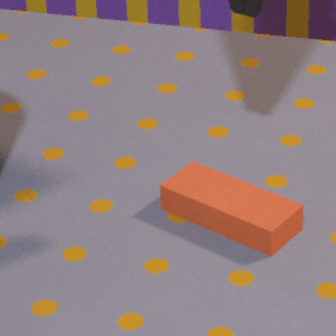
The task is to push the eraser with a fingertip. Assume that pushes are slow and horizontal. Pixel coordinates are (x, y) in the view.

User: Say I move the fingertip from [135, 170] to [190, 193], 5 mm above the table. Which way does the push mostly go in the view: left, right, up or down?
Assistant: right

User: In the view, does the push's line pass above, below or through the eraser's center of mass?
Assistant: Through it

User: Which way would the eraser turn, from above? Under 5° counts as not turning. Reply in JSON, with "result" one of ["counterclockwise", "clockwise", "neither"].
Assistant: {"result": "neither"}
